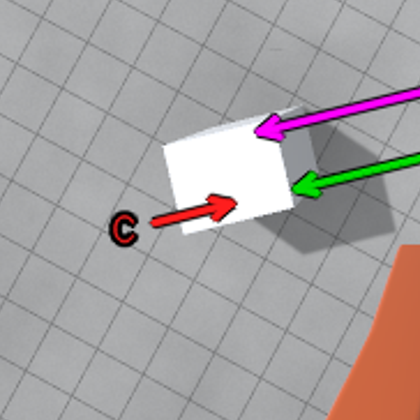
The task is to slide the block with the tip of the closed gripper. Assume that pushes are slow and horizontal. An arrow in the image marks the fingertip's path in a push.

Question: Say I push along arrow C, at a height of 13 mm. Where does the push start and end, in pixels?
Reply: From [154, 222] to [231, 203]

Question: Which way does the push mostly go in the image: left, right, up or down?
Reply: right

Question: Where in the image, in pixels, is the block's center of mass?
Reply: [248, 163]

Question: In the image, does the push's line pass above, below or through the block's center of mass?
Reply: Below it

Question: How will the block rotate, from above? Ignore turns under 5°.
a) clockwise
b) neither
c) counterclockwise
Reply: c
